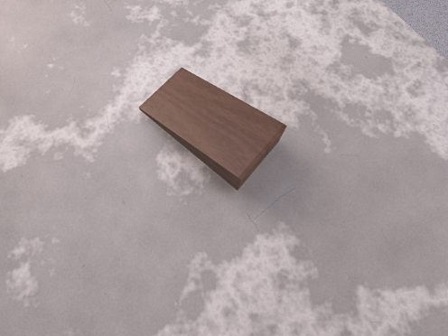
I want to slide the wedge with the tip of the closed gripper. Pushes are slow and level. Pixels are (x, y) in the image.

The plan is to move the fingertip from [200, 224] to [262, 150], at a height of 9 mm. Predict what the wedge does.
It slides, and turns counterclockwise by about 30° (seen from above).
